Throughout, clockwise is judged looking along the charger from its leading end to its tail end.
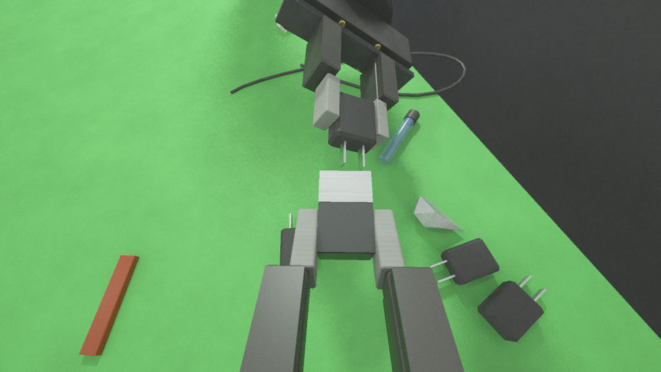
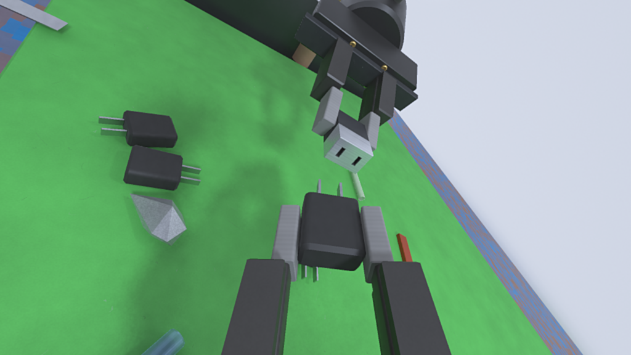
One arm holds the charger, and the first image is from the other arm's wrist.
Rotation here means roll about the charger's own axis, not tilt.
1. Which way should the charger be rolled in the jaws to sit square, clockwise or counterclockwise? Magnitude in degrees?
clockwise, 11.2 deg

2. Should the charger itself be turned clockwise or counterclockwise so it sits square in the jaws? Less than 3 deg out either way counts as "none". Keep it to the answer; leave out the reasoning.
clockwise
